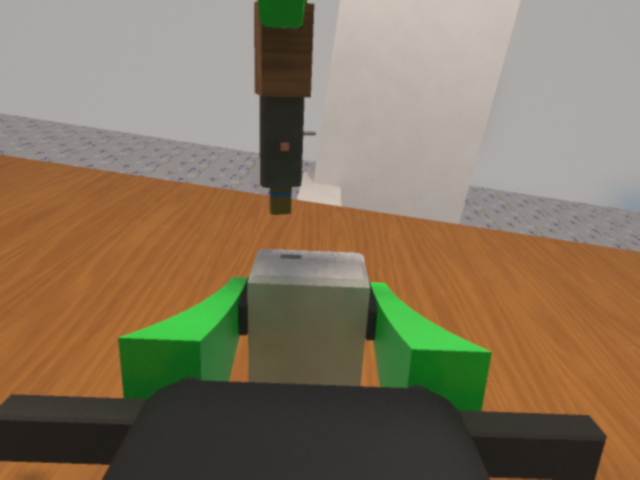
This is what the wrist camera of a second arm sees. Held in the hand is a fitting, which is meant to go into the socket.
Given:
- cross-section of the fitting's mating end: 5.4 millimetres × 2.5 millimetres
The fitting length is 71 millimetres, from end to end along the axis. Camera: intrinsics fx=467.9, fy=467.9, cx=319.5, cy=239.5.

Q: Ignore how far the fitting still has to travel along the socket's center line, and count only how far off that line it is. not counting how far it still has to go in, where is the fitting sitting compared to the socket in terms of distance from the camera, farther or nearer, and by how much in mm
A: farther, 3 mm

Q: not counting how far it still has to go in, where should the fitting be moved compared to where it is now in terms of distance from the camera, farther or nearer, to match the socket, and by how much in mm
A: nearer, 3 mm

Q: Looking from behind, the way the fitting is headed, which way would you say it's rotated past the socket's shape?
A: Counterclockwise.

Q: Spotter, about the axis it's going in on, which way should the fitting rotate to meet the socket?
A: Clockwise

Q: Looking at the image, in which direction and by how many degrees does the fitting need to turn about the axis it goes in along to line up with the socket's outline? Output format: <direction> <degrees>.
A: clockwise 18

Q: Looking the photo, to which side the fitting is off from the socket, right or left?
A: Left

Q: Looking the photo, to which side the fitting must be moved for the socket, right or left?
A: Right

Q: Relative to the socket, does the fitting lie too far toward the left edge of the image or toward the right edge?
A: It lies too far toward the left edge.
